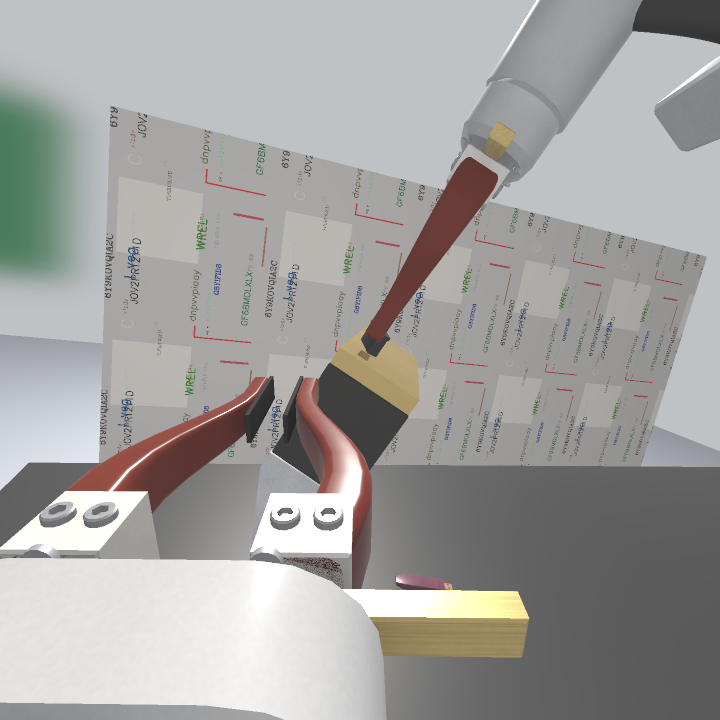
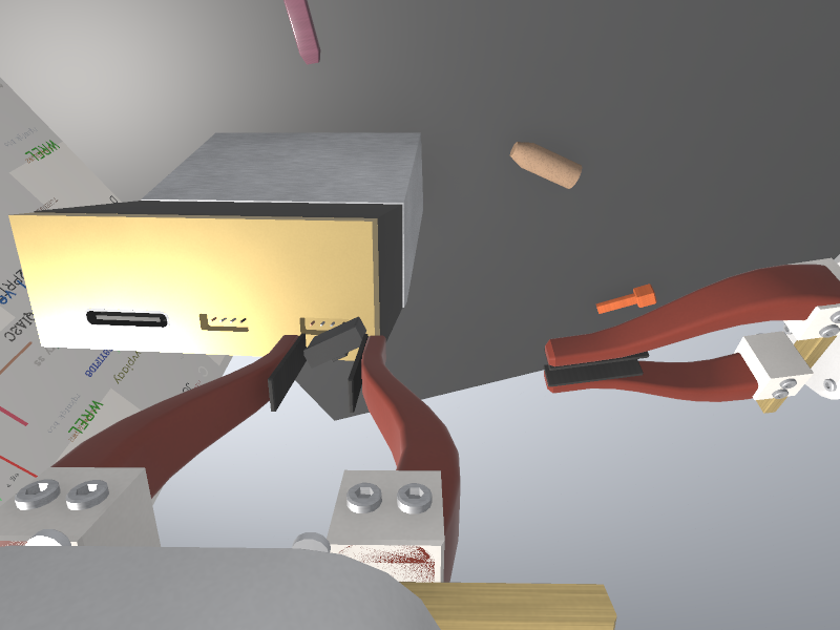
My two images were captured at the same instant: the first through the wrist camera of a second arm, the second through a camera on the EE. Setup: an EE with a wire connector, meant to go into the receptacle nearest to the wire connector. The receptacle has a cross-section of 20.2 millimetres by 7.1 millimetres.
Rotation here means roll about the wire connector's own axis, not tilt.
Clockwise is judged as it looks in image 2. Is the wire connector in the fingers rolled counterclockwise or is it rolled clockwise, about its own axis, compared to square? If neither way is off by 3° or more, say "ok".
Counterclockwise
